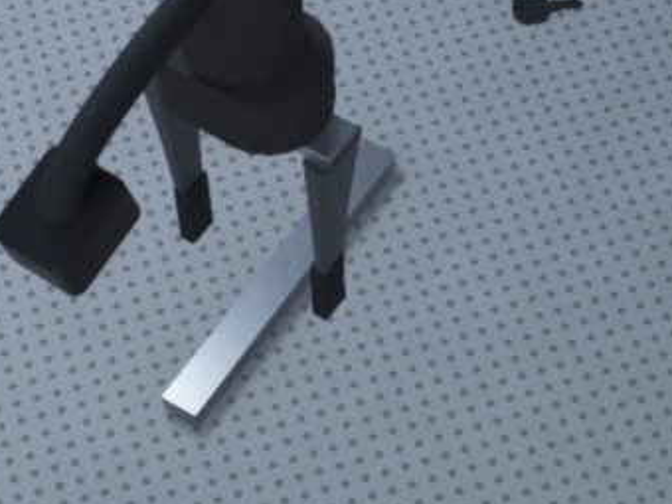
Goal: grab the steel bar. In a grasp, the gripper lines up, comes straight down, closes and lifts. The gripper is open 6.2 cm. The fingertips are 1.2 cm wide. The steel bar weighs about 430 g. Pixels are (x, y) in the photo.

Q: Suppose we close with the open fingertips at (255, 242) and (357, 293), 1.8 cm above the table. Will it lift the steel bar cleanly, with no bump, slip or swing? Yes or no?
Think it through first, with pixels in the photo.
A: Way in: clear.
Between the pads: nothing. They close 0.4 cm short of it.
Answer: No
